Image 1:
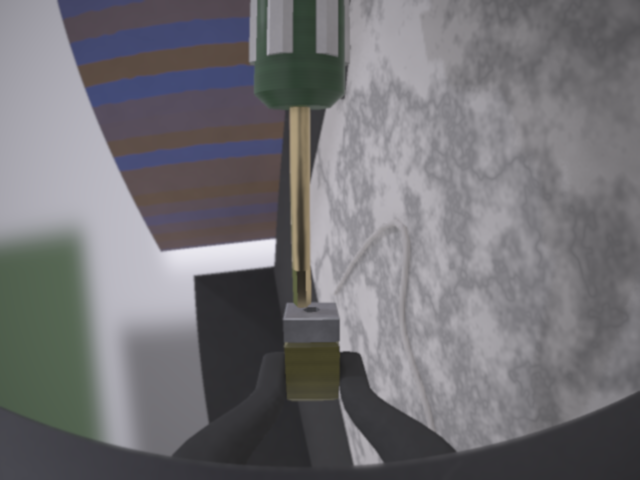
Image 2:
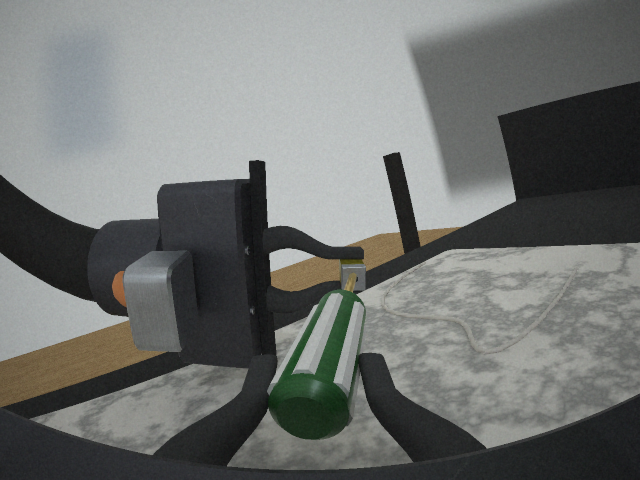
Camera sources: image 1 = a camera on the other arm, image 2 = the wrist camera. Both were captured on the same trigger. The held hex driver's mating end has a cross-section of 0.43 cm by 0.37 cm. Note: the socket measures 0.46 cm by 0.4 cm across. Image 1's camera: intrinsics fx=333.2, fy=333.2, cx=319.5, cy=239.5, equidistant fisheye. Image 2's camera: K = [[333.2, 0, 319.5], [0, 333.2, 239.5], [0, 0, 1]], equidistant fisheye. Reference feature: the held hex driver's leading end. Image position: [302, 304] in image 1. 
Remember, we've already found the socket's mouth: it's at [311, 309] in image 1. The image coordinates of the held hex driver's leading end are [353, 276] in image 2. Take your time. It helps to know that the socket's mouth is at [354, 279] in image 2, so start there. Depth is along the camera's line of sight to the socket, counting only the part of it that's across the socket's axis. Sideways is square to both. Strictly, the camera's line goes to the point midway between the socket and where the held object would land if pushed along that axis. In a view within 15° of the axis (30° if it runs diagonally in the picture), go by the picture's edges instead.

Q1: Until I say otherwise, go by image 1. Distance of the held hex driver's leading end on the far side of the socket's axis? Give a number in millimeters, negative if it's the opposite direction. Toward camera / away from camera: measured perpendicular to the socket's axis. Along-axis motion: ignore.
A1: -0.6
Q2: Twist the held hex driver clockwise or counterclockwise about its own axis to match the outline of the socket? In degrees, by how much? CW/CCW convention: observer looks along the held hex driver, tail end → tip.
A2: 1 deg counterclockwise
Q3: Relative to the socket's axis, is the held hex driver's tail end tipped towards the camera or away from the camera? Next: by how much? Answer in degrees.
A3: 12 deg towards
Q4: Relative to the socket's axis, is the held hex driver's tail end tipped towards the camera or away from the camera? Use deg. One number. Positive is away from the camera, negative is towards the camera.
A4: -12
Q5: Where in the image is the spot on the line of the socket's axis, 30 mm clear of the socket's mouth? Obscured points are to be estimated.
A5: [310, 188]
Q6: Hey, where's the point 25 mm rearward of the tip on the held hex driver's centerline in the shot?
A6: [300, 205]
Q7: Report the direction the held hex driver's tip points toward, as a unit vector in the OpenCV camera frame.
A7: [0.00, 0.95, 0.32]
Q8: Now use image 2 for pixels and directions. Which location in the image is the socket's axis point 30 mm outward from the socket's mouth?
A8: [361, 298]
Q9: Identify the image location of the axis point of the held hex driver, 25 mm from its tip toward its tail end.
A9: [348, 291]
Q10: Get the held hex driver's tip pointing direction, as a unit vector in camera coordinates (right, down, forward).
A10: [0.19, -0.19, 0.96]
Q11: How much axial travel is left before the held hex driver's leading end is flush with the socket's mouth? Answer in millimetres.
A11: 1.6 mm
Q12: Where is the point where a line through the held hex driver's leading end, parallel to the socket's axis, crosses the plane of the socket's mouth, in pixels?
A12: [352, 275]
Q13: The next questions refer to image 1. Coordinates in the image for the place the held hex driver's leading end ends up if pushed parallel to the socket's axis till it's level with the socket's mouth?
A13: [302, 310]
